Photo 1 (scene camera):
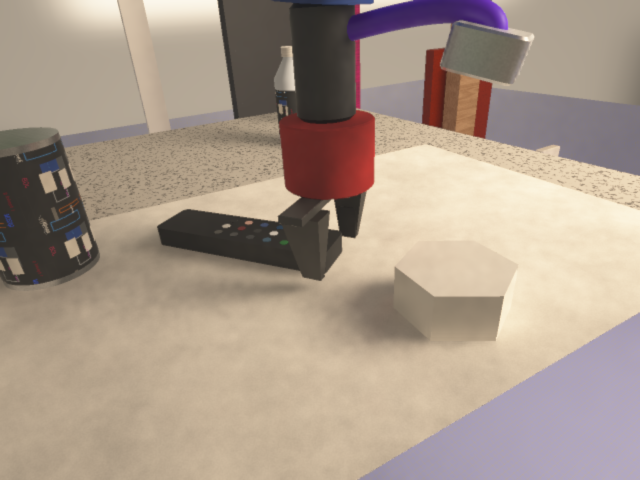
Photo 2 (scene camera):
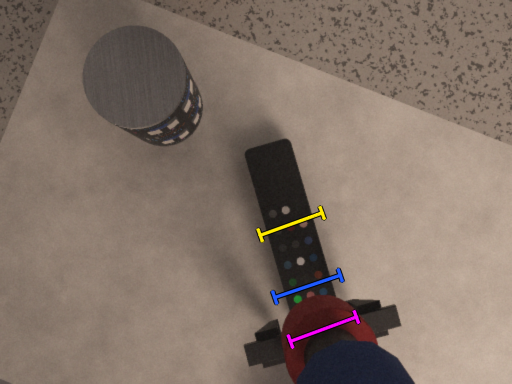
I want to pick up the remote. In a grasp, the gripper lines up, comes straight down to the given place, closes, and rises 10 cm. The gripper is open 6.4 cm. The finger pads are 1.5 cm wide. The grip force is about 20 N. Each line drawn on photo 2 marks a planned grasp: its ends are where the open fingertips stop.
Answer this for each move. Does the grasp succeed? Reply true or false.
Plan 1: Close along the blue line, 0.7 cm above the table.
true
